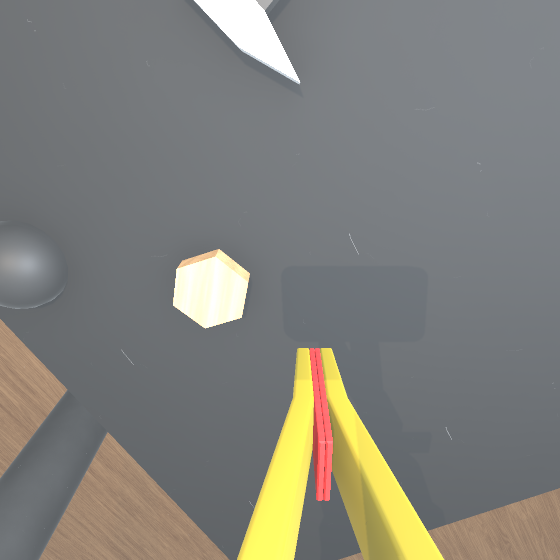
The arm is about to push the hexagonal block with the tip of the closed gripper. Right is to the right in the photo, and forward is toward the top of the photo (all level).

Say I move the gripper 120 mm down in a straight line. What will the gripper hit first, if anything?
Nothing
